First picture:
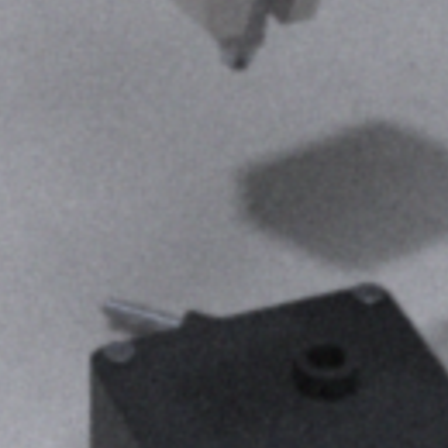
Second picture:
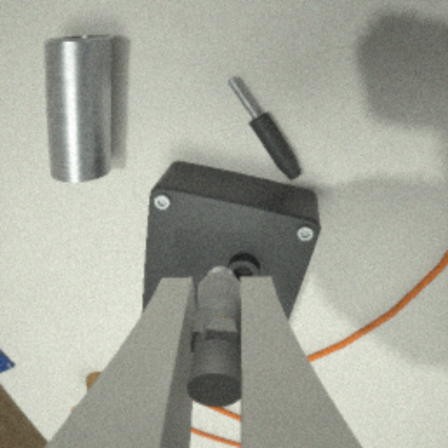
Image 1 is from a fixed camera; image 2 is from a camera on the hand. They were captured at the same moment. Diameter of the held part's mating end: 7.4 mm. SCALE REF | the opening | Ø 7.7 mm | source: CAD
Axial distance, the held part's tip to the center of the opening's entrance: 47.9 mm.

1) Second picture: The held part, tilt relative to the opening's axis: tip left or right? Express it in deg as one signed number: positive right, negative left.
-7

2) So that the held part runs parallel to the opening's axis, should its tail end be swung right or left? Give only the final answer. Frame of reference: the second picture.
Left

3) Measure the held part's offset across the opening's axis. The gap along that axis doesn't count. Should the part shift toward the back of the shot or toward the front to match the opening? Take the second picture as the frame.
Toward the back

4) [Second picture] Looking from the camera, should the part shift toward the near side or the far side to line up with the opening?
Far side

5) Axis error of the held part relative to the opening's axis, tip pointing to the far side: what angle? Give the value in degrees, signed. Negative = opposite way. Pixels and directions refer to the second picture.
-1

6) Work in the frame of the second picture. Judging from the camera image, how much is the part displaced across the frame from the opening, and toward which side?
6.1 mm toward the left

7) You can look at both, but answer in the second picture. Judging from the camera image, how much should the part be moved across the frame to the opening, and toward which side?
6.1 mm toward the right

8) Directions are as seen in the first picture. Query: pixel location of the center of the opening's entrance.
x=326, y=357

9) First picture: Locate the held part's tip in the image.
x=235, y=63

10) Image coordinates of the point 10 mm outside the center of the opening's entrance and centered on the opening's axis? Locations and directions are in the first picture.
x=328, y=315

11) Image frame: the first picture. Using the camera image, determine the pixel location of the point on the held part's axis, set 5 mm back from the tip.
x=238, y=40

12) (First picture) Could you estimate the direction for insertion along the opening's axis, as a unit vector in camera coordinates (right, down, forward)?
[0.00, 0.85, 0.53]

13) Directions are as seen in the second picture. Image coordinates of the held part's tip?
x=220, y=275

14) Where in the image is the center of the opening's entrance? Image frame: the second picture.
x=242, y=274

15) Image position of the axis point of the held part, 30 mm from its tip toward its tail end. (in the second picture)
x=215, y=375

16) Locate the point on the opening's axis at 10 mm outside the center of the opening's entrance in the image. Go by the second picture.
x=239, y=290

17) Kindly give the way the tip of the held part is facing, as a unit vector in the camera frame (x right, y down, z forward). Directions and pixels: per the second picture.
[0.00, -0.68, 0.73]

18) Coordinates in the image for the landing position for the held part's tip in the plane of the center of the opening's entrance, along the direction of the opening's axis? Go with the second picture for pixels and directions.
x=242, y=193

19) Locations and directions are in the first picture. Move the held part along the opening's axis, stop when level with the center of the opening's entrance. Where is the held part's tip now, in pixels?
x=229, y=267
